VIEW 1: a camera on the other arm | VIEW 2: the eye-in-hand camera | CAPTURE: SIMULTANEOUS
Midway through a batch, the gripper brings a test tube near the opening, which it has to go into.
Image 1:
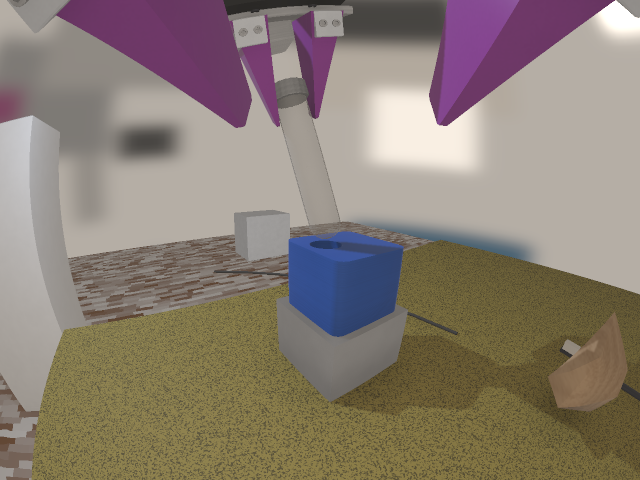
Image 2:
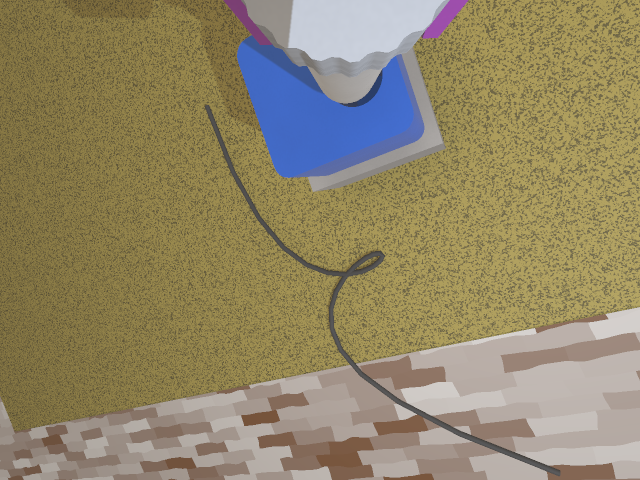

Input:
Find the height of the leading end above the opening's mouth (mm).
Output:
5 mm

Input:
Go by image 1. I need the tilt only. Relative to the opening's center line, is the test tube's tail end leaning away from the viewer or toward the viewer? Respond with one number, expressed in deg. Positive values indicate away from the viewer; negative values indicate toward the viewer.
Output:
0

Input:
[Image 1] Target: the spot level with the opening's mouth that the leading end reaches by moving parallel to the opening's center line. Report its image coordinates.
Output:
(328, 244)

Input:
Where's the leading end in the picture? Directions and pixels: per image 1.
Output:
(328, 237)

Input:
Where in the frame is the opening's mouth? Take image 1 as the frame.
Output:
(325, 244)

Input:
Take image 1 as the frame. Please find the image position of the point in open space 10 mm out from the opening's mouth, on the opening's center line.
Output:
(326, 230)

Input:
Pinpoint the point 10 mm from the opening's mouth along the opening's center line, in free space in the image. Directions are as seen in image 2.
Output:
(347, 71)

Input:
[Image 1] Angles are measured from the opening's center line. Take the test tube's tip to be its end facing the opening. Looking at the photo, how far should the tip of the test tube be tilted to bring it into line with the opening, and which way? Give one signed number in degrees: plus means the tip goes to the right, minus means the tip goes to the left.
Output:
-17°

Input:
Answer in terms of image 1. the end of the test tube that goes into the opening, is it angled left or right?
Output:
right

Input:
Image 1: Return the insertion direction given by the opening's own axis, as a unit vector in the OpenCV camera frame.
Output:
[-0.03, 0.97, 0.24]

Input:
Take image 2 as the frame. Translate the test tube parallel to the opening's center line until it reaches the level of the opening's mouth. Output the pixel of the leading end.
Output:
(349, 78)

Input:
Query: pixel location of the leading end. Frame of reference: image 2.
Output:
(346, 76)

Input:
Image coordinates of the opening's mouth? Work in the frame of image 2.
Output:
(354, 77)

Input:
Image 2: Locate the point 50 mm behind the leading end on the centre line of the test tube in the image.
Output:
(346, 48)

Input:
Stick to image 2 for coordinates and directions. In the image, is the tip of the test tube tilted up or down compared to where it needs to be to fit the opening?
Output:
up

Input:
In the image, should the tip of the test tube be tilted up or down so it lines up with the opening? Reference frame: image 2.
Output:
down
